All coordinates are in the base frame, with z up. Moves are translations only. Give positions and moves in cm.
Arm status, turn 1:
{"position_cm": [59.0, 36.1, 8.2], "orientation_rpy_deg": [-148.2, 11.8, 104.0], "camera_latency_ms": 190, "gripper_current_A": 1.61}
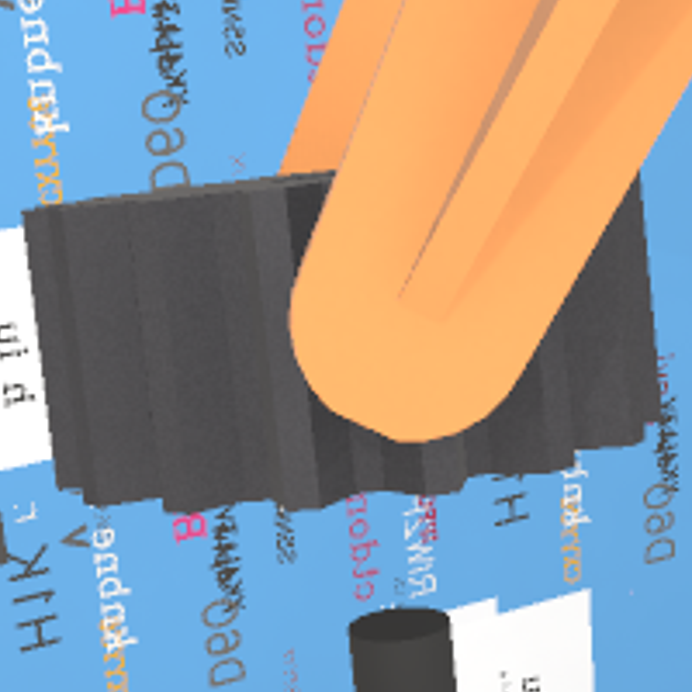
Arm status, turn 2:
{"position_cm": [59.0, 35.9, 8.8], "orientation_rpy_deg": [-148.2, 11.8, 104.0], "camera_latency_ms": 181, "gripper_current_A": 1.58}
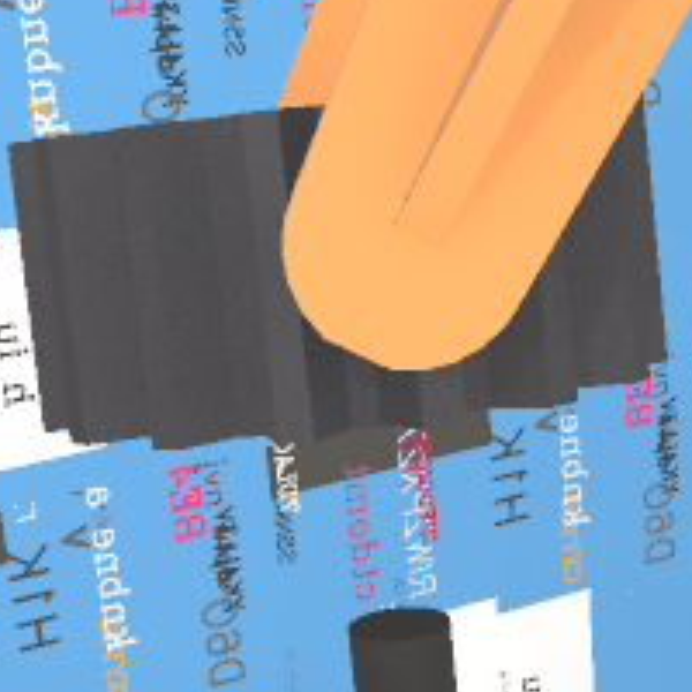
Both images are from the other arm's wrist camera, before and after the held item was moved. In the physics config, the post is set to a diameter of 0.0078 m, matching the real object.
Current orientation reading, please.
[-148.2, 11.8, 104.0]

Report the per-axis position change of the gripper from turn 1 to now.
[0.0, -0.2, 0.6]

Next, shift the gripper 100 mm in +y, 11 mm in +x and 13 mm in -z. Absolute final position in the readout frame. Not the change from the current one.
[60.1, 45.9, 7.5]
